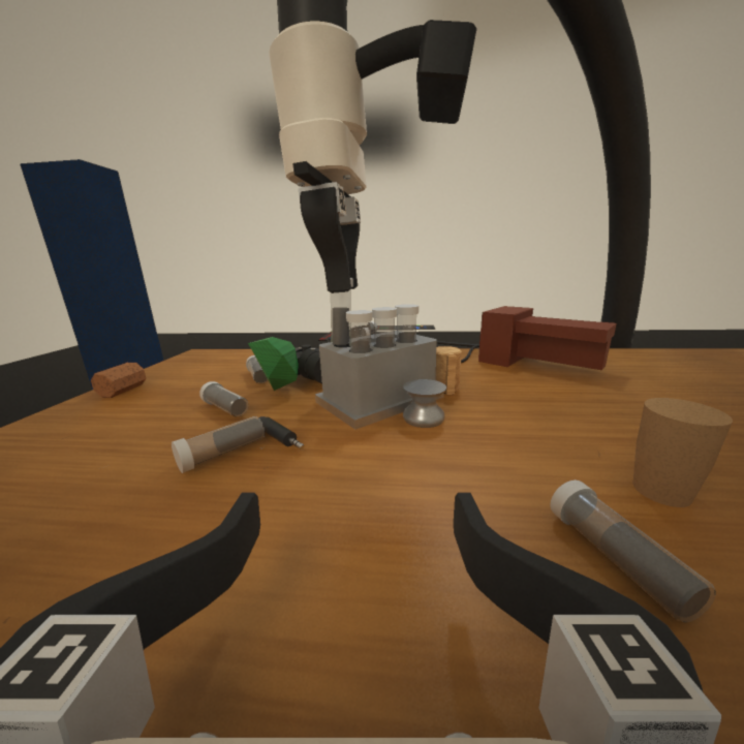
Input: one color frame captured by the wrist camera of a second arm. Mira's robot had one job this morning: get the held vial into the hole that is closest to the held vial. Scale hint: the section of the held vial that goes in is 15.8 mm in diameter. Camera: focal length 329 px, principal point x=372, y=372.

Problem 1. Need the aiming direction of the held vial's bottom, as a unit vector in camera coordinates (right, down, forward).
[-0.02, 0.95, 0.32]
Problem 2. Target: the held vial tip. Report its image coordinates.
x=341, y=343
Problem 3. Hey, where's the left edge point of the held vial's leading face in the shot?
x=332, y=343
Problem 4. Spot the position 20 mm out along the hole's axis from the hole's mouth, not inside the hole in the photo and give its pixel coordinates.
x=343, y=319
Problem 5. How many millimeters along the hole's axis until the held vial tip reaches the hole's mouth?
0.5 mm
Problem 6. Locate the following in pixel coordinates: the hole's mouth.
x=344, y=344
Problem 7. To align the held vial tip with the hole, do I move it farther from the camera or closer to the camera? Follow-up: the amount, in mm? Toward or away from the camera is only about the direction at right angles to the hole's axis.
Unclear from this view: somewhere between 9.0 mm closer and 6.0 mm farther. A closer look or another angle would help.
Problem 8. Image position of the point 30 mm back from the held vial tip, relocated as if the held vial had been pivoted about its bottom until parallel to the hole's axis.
x=338, y=305
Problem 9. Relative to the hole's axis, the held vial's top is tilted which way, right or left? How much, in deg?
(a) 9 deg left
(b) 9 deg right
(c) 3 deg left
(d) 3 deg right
d
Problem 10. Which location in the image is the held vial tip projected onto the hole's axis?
x=344, y=344
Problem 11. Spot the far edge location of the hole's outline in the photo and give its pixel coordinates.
x=344, y=342
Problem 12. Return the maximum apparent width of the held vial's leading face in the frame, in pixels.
18 px
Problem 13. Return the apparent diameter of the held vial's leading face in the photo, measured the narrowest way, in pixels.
4 px
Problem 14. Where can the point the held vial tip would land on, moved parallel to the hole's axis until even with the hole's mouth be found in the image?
x=341, y=344
